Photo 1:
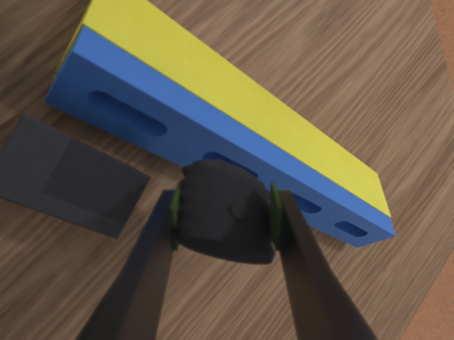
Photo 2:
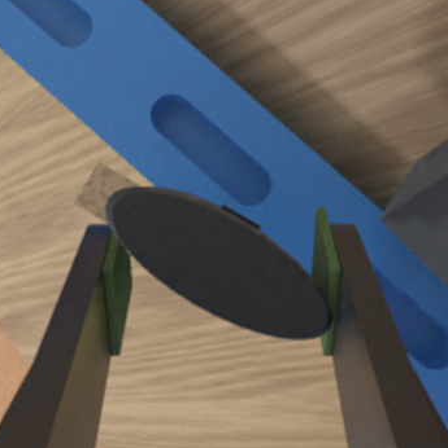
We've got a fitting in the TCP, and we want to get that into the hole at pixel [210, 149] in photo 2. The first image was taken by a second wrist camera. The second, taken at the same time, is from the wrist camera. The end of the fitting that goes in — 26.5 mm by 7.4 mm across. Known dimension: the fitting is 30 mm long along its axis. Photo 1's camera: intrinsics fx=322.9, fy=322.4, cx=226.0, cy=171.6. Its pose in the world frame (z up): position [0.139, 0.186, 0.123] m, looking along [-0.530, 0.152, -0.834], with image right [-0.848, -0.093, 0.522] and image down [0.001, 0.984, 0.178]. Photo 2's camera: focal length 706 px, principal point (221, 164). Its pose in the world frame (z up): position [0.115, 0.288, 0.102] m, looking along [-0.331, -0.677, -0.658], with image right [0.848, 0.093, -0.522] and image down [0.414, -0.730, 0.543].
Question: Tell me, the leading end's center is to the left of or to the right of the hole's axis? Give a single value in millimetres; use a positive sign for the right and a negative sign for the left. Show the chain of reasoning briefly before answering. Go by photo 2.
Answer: Leading end at (215, 245), hole at (210, 149)
Gap along the axis ≈ 11.4 mm
Pushed straight in, it lands at (216, 242)
Its miss has a component of 5.5 px to the right
Scale that way ≈ 5.53 px/mm
Offset = 5.5 / 5.53 = 1.0 mm
=> 1.0
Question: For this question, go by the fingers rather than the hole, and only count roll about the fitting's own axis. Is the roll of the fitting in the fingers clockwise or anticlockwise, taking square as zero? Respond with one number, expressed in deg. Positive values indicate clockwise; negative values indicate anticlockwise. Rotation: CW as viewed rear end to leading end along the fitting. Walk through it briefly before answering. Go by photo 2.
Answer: Across its leading end, its midline runs from (184, 227) to (246, 263)
Square in the fingers, that would run from (179, 245) to (251, 244)
So it's rolled about 30° clockwise
=> 30
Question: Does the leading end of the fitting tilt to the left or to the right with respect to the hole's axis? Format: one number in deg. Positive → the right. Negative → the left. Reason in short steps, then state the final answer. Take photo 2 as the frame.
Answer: Leading end at (215, 245)
20 mm back along its center line: (218, 257)
If it were straight, that would be at (214, 251)
The difference has a component of 3.7 px to the right
At about 7.37 px/mm, that's 3.7 / 7.37 = 0.5 mm
Its rear end leans asin(0.5 / 20) = 1° that way, so its leading end points to the left
=> -1
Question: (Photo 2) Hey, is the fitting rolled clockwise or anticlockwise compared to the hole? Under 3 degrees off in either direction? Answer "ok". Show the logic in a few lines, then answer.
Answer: Across its leading end, its midline runs from (184, 227) to (246, 263)
Matched to the hole, that would run from (189, 221) to (242, 268)
So it's rolled about 11° anticlockwise
=> anticlockwise
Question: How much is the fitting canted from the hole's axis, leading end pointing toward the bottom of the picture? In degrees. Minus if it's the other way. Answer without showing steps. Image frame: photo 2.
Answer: -3
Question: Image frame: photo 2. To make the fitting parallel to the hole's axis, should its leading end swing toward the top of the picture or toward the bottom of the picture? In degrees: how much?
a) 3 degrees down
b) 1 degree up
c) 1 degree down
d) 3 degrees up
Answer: a
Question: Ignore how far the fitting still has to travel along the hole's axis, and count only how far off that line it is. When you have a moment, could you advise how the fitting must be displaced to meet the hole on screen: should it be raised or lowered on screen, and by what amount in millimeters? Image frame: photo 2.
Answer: Raised, 16.8 mm
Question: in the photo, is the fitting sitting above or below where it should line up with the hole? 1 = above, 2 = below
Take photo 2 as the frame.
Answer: 2
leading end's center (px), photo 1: (229, 166)
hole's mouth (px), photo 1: (231, 167)
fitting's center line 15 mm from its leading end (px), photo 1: (228, 205)
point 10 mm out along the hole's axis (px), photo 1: (231, 189)
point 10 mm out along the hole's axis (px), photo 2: (209, 144)
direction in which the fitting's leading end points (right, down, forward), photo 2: [-0.03, 0.03, 1.00]
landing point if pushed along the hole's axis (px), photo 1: (229, 140)
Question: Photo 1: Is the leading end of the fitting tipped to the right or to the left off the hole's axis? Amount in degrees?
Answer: 1 degree right
